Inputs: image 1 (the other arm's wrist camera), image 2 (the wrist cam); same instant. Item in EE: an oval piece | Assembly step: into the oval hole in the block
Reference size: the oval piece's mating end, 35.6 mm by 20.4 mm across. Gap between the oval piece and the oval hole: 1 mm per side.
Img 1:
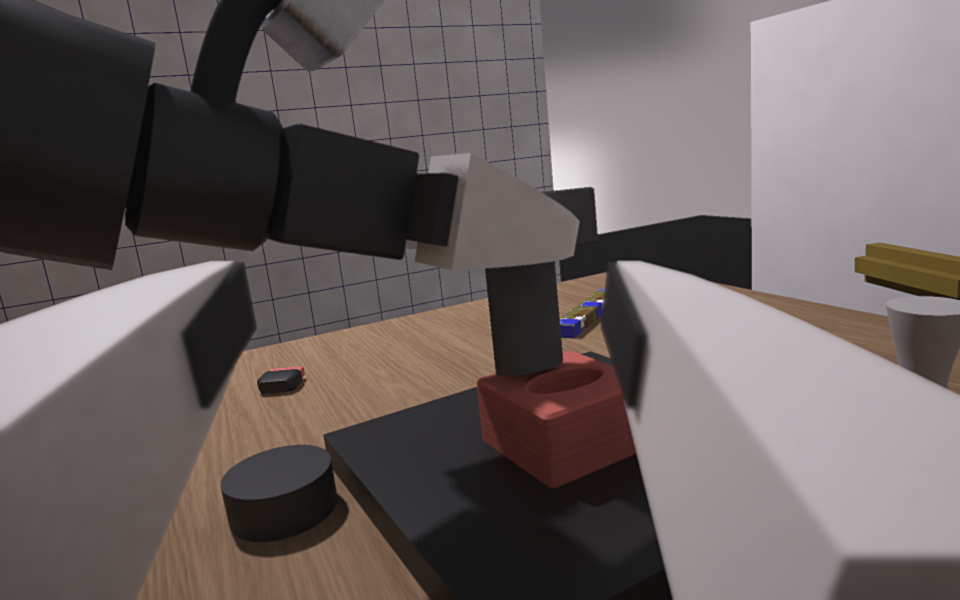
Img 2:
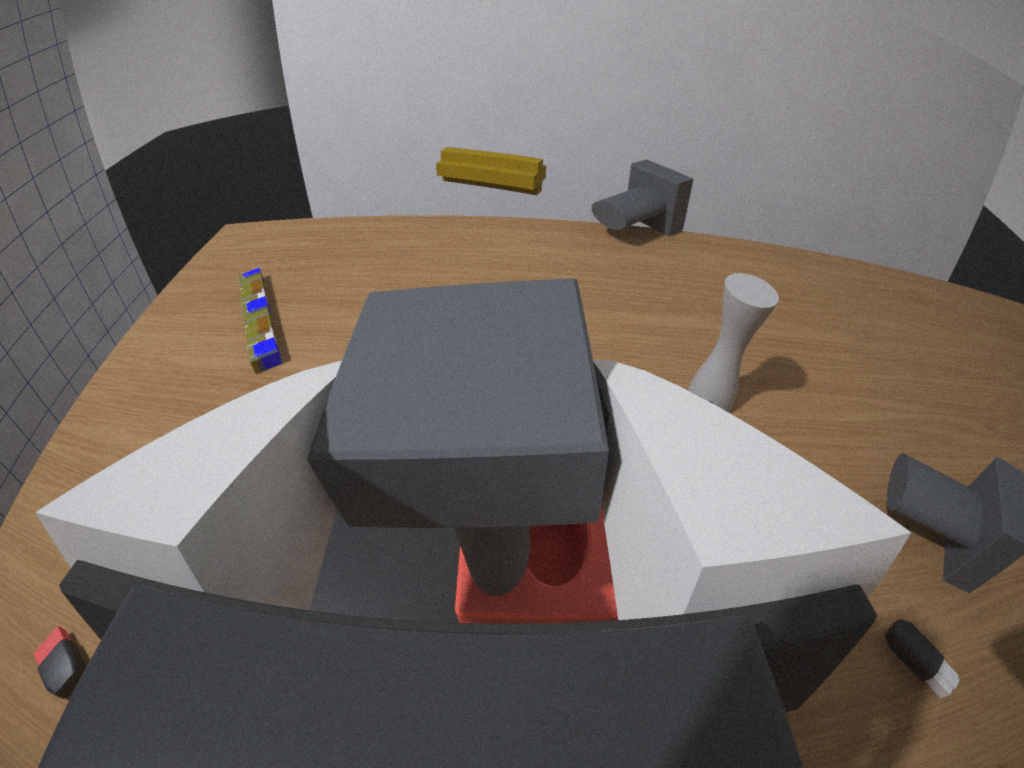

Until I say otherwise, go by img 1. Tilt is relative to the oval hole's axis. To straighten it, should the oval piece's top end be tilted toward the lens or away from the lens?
Toward the lens, 5 degrees.
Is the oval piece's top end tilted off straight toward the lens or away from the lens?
Away from the lens, 5 degrees.
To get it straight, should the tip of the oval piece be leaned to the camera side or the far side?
Lean it 5° to the far side.
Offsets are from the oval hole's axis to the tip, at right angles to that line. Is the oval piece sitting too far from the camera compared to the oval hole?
Yes
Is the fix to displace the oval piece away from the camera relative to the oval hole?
No
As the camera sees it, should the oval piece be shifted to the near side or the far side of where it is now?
the near side
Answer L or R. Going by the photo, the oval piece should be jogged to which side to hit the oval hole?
R
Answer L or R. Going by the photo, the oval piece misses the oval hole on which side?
L
